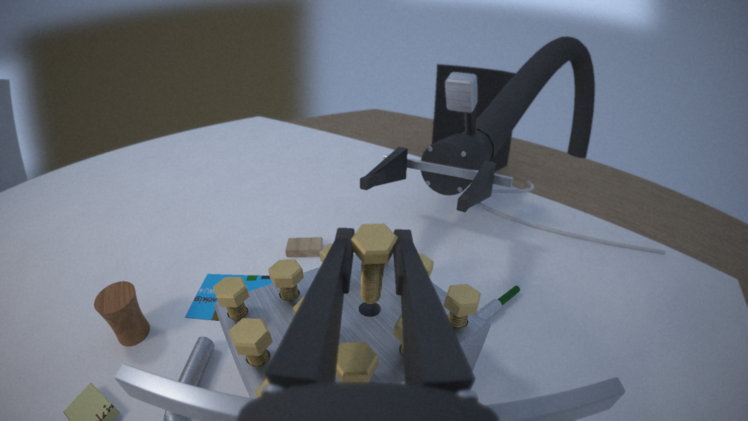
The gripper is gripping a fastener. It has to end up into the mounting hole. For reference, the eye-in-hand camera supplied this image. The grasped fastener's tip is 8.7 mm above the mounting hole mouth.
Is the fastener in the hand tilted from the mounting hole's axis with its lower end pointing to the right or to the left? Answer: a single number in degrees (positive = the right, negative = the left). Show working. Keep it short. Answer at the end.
Lower end at [370, 295]
30 mm back along its center line: [373, 258]
If it were straight, that would be at [371, 244]
The difference has a component of 1.7 px to the right
At about 2.37 px/mm, that's 1.7 / 2.37 = 0.7 mm
Its tail end leans asin(0.7 / 30) = 1° that way, so its lower end points to the left
Answer: -1
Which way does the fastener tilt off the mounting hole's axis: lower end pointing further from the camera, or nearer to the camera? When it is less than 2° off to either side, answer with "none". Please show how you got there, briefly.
Lower end at [370, 295]
30 mm back along its center line: [373, 258]
If it were straight, that would be at [371, 244]
The difference has a component of 11.5 px nearer to the camera
At about 1.32 px/mm, that's 11.5 / 1.32 = 8.7 mm
Its tail end leans asin(8.7 / 30) = 17° that way, so its lower end points further from the camera
Answer: further
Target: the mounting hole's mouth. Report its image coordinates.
[369, 308]
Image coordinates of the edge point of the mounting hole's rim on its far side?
[369, 301]
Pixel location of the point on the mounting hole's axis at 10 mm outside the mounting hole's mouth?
[370, 294]
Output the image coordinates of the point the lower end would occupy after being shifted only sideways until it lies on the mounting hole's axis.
[370, 296]
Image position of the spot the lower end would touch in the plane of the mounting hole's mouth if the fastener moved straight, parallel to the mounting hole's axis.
[370, 308]
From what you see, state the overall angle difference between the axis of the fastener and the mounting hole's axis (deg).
17
